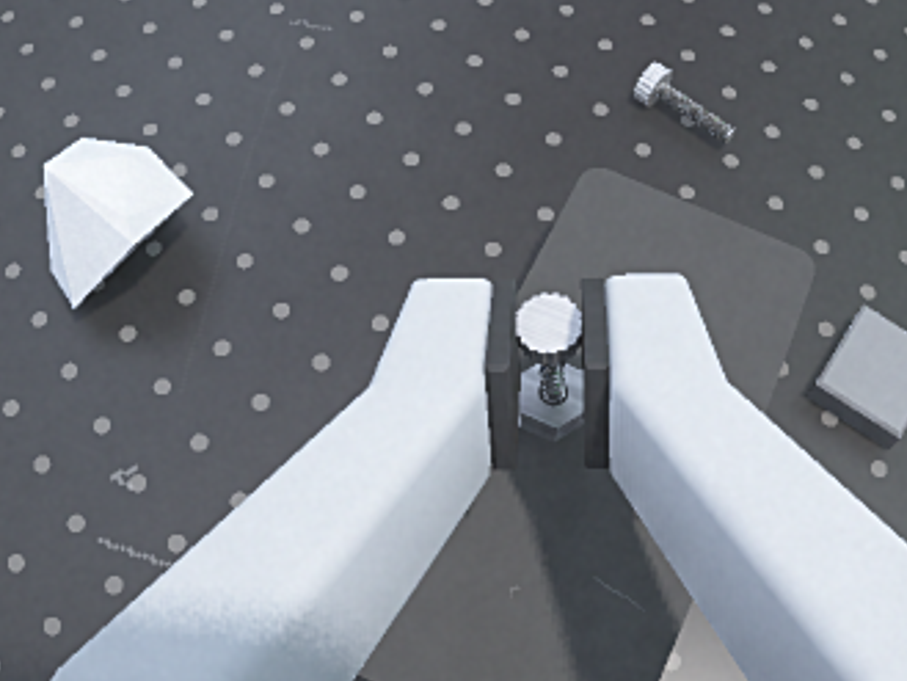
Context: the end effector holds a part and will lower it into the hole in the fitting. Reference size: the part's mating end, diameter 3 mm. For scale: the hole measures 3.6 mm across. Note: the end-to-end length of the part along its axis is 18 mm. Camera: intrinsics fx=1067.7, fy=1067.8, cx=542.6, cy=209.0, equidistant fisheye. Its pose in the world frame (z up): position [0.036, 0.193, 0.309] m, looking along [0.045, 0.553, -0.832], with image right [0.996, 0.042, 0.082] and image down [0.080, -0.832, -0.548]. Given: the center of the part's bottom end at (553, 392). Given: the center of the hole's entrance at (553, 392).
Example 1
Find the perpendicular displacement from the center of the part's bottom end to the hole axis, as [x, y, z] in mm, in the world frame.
[0.0, 0.1, 0.0]
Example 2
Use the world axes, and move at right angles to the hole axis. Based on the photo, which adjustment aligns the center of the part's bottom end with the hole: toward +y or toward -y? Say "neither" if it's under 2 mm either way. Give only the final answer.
neither
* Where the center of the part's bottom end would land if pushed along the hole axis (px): (553, 393)
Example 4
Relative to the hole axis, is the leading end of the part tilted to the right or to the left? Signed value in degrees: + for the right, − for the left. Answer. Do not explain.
7
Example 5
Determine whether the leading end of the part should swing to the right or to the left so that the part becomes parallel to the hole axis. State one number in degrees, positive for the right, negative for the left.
-7
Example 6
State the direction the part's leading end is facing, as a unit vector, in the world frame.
[0.12, -0.01, -0.99]
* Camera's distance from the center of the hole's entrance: 12.9 cm
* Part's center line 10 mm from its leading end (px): (550, 355)
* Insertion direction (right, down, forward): [-0.08, 0.55, 0.83]
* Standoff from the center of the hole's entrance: 0.3 mm
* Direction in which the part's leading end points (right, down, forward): [0.04, 0.56, 0.83]
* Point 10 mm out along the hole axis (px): (561, 356)
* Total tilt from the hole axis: 7°
